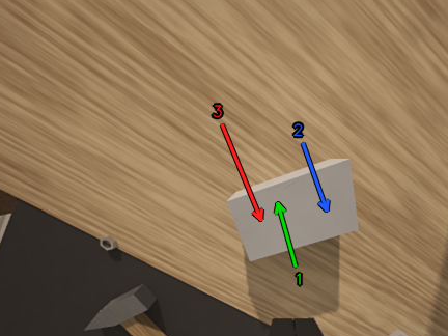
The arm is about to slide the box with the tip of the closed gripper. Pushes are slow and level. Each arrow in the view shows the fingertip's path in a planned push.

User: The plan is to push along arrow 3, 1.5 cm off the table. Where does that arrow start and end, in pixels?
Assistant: From (222, 125) to (260, 219)

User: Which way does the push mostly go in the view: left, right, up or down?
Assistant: down

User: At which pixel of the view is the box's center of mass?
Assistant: (291, 208)

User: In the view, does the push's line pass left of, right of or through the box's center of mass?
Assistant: Left of it

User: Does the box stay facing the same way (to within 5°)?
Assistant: No.
